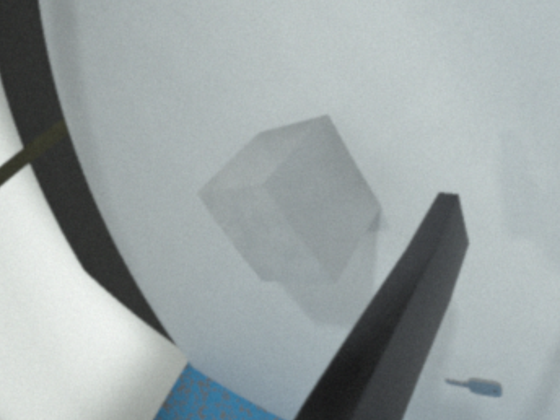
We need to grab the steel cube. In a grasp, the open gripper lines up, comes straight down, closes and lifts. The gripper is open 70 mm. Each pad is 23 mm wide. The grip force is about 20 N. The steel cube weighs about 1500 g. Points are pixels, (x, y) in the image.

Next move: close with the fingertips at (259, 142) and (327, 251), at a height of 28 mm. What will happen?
It's held firmly, and lifts cleanly.
